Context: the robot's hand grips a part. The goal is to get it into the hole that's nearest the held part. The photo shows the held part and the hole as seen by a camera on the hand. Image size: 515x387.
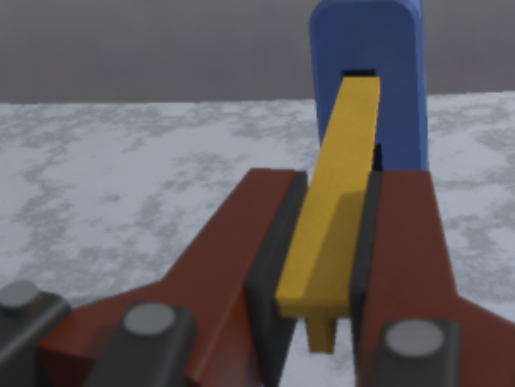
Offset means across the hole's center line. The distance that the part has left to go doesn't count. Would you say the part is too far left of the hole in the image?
No
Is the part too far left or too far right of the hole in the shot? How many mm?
Right, 1.4 mm
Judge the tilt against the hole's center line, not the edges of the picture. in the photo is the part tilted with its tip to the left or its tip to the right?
left
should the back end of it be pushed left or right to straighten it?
left
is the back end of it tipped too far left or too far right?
right
